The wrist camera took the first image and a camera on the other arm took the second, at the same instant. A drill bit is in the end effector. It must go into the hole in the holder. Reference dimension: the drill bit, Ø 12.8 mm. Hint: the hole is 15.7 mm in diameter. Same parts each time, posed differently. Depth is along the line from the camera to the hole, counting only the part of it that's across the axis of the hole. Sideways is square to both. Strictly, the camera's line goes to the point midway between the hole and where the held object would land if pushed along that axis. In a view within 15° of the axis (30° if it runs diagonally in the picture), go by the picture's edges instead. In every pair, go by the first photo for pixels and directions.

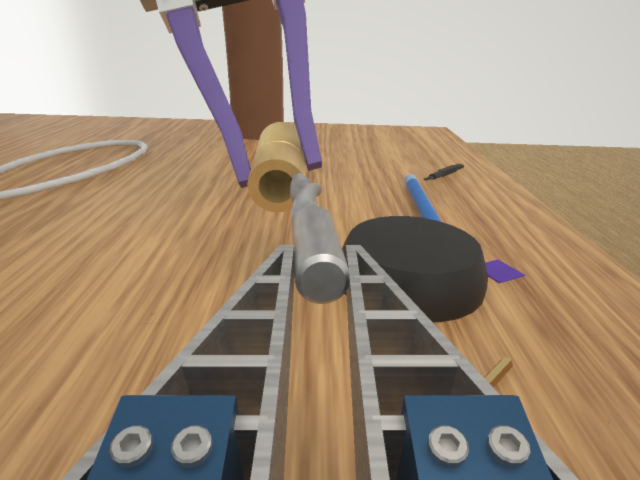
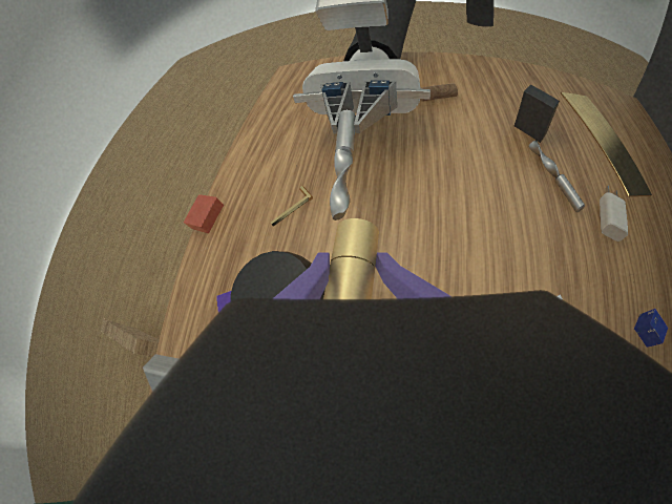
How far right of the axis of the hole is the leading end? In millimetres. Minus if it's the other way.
+11.9
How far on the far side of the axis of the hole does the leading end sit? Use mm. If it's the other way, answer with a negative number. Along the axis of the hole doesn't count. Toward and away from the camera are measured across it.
-4.9
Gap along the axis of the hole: 7.2 mm

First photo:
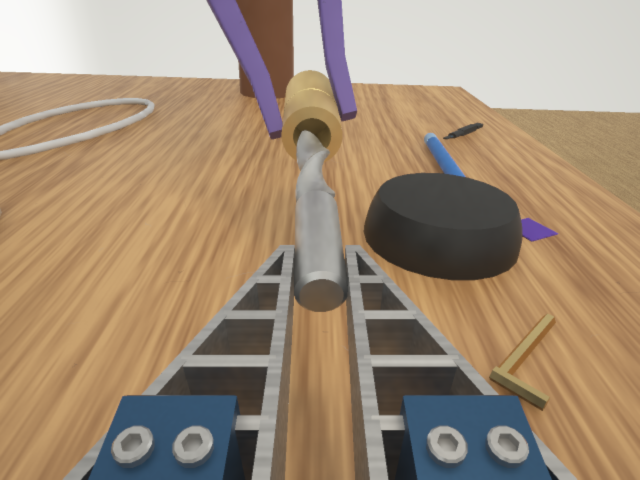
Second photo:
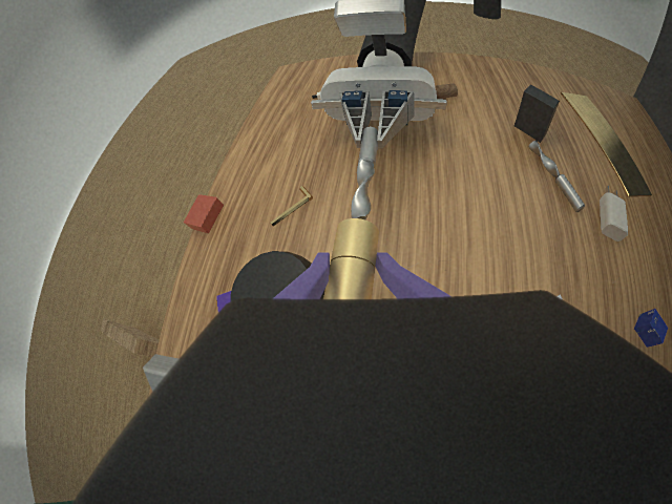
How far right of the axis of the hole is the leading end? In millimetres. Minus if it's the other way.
0.0
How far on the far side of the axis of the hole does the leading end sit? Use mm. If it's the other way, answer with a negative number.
0.0
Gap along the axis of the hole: 6.8 mm

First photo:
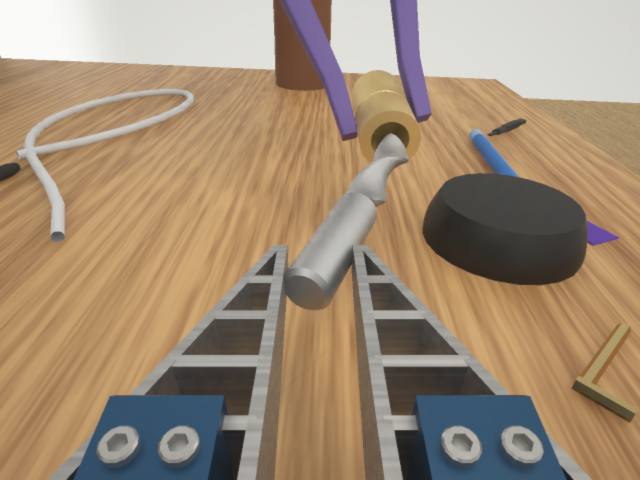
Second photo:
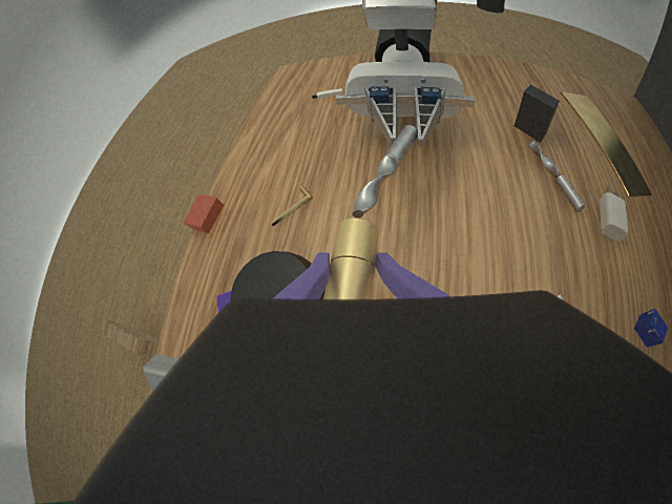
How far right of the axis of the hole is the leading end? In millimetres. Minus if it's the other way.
+1.7
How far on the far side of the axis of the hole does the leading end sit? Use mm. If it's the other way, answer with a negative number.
-1.2
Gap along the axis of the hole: 10.9 mm

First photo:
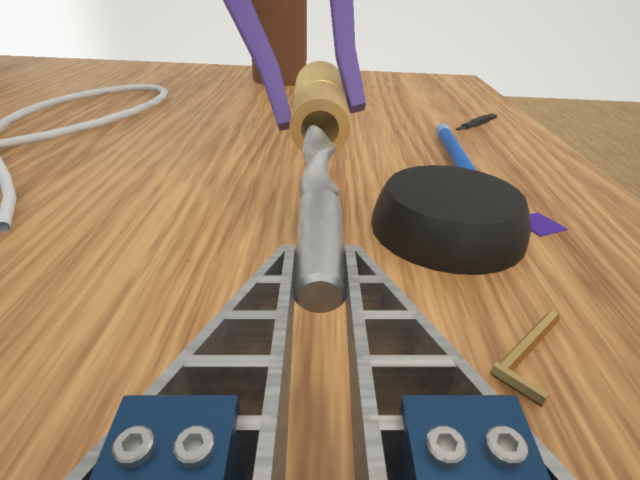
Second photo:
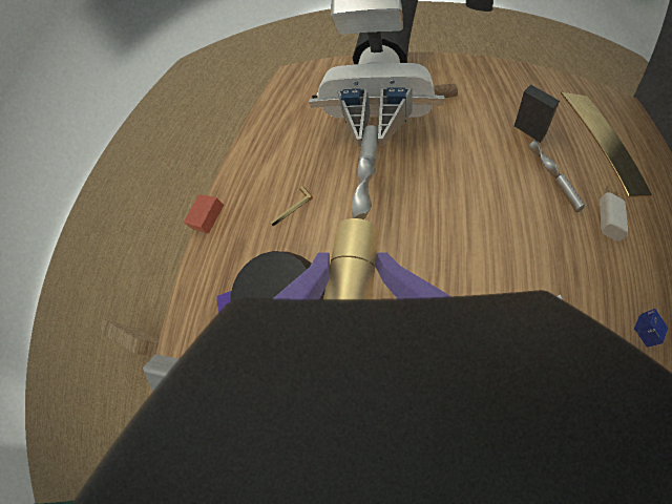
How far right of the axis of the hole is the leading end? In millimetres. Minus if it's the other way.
0.0
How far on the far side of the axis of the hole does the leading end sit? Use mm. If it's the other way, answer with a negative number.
0.0
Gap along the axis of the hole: 9.0 mm
